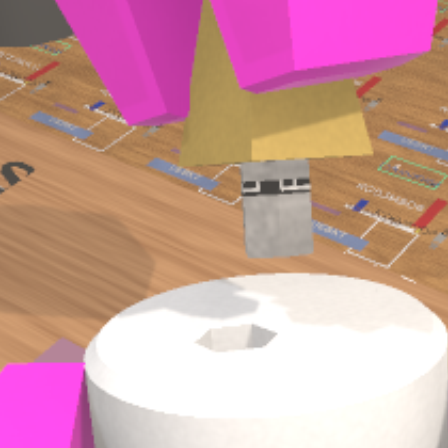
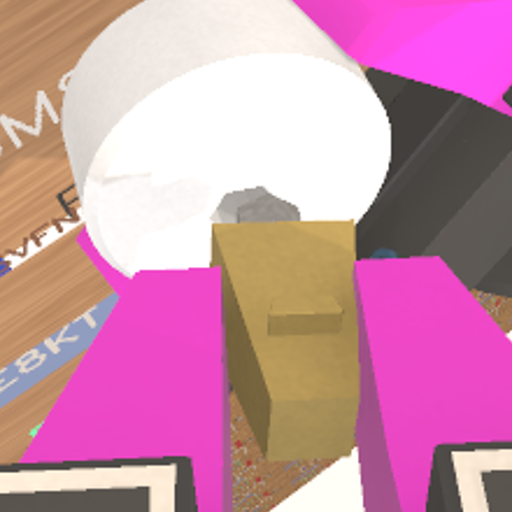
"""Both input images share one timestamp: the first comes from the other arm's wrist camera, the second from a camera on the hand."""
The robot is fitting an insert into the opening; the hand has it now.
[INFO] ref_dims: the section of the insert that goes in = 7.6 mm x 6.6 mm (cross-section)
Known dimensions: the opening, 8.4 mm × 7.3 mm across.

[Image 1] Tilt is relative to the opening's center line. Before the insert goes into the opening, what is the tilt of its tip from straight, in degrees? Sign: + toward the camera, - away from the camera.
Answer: +12°
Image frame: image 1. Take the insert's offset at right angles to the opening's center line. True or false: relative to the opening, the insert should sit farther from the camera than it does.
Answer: False
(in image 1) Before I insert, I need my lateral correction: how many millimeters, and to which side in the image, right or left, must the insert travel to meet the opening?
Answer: 4.9 mm, left
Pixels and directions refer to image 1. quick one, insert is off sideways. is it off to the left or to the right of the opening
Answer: to the right
